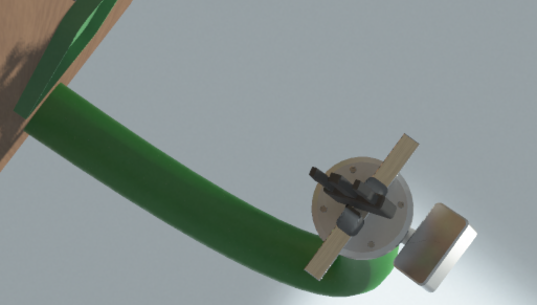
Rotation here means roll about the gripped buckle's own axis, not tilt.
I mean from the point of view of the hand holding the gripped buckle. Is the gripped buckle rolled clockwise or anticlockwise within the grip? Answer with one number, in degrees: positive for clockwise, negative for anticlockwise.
16

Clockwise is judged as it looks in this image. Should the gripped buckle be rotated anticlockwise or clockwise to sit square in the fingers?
clockwise

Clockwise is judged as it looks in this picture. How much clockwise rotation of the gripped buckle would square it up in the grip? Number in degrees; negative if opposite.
16
